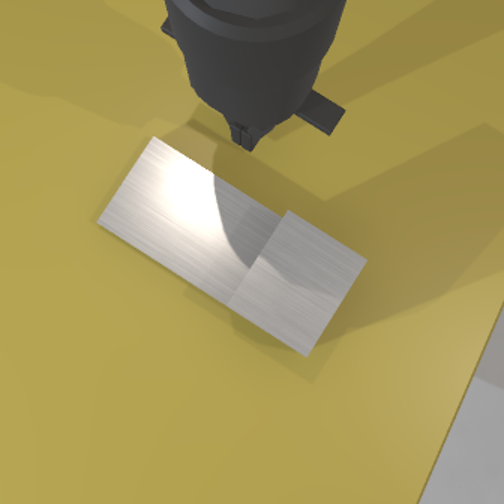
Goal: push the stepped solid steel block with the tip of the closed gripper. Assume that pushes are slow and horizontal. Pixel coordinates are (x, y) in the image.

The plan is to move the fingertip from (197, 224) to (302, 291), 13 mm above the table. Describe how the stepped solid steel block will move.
It slides along with almost no turn.
